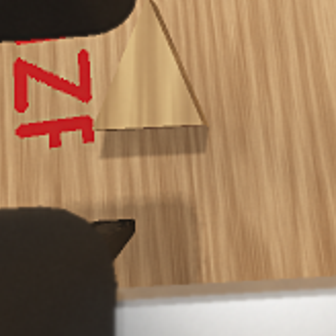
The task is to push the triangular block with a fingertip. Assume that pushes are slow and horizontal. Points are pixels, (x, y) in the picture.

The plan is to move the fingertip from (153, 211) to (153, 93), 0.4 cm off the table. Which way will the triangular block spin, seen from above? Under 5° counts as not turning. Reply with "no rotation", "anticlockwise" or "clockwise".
no rotation
